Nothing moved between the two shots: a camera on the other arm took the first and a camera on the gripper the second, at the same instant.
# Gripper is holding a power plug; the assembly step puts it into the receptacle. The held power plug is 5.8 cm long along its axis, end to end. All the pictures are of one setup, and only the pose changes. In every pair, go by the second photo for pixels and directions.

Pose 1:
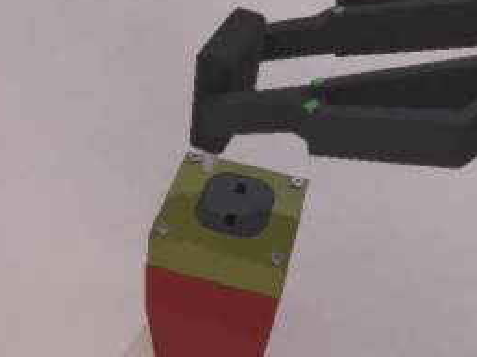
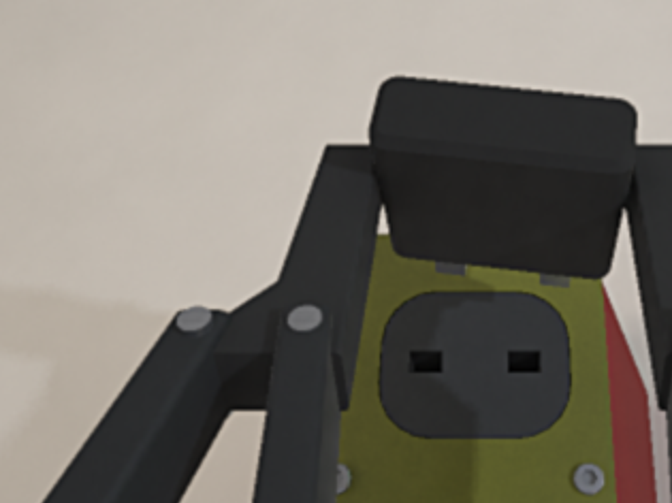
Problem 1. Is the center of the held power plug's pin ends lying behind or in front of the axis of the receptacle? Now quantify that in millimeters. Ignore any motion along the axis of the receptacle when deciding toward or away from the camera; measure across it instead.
12 mm behind
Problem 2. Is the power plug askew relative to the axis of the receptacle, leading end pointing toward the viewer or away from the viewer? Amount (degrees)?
0 degrees
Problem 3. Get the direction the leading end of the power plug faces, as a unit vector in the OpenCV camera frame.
[0.00, 0.56, 0.83]

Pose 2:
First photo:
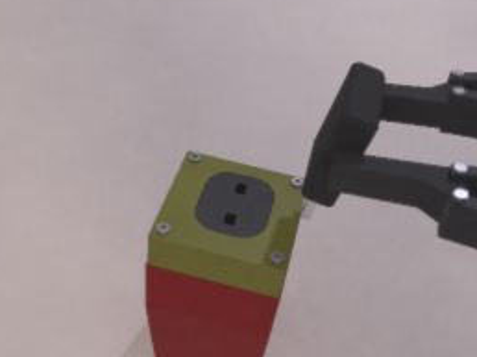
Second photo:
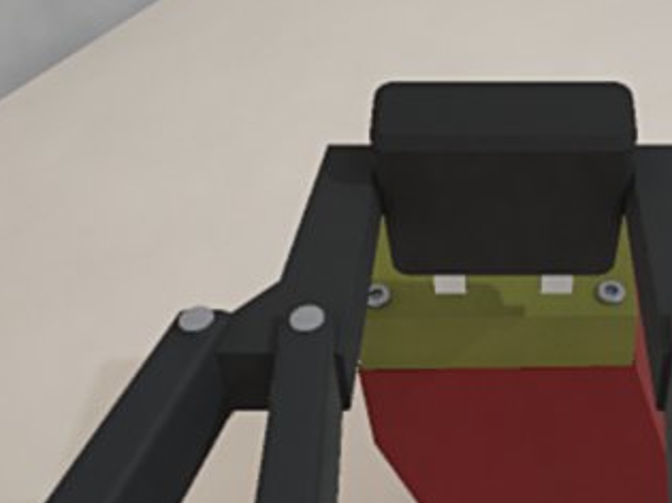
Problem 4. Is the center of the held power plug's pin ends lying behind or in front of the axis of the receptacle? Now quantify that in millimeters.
32 mm in front
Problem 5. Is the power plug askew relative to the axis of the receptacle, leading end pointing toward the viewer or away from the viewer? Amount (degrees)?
10 degrees away
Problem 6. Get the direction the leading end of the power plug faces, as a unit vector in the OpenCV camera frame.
[0.00, 0.63, 0.78]

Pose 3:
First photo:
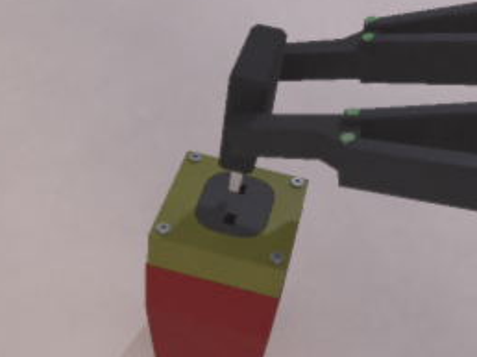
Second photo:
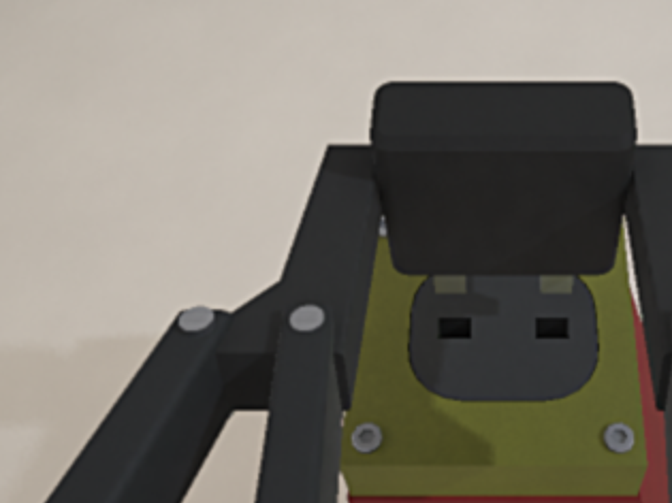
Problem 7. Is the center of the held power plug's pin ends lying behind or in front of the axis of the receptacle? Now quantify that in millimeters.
0 mm
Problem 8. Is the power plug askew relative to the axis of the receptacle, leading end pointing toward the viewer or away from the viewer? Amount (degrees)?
0 degrees
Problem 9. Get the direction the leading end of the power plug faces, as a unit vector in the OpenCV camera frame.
[0.00, 0.63, 0.78]

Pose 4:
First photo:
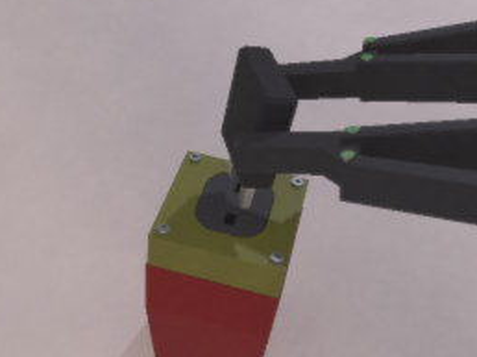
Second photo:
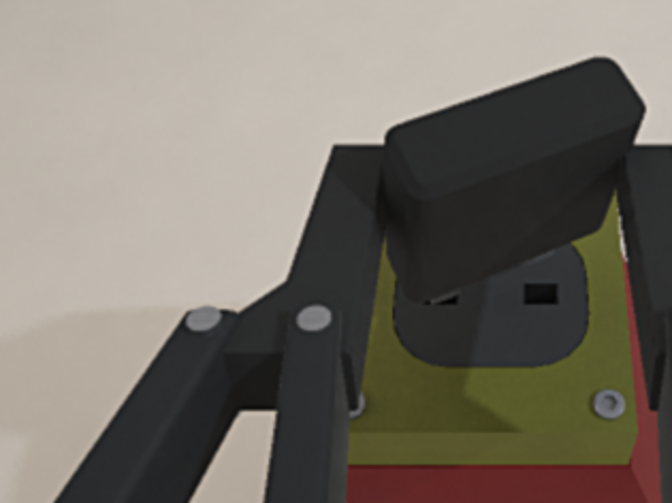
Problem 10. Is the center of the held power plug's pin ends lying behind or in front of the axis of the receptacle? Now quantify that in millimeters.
0 mm
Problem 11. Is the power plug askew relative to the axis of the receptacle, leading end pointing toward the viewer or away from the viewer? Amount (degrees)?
4 degrees away
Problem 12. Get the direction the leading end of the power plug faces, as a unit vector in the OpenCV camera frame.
[-0.09, 0.56, 0.82]

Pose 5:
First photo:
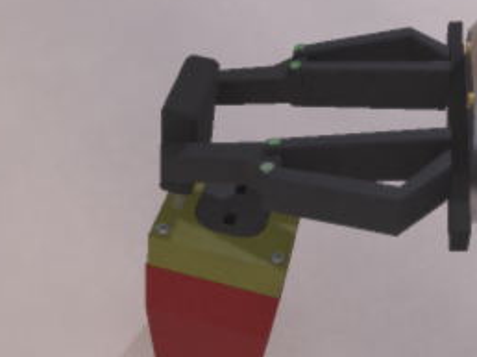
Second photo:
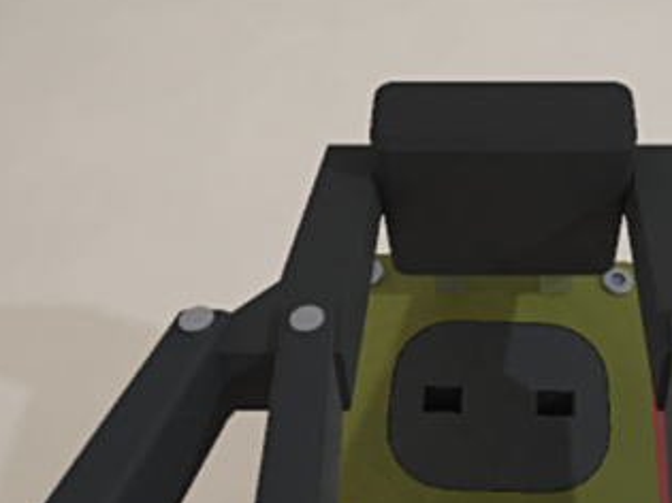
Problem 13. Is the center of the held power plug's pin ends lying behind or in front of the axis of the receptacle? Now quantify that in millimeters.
25 mm behind
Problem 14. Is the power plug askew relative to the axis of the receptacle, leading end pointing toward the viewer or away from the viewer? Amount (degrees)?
0 degrees
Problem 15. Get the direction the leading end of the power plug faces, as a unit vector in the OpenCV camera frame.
[0.00, 0.63, 0.78]

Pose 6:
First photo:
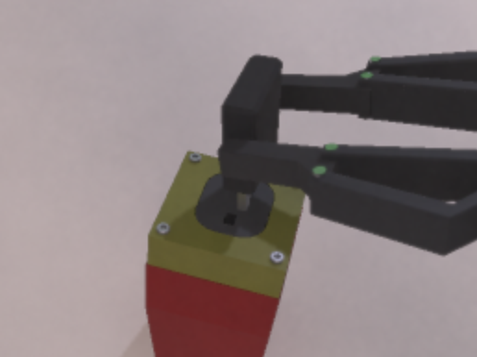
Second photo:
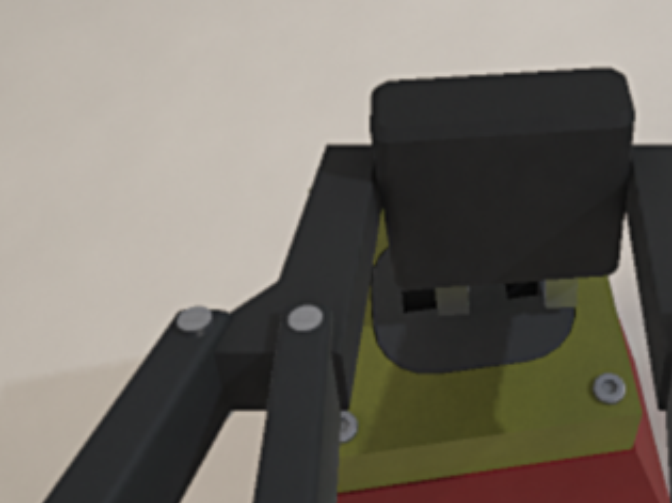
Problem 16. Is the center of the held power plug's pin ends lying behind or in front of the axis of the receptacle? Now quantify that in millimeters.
5 mm in front
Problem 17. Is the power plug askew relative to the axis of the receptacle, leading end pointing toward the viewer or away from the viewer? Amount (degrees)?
7 degrees toward
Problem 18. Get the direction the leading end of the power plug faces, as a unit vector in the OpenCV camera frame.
[0.02, 0.72, 0.69]
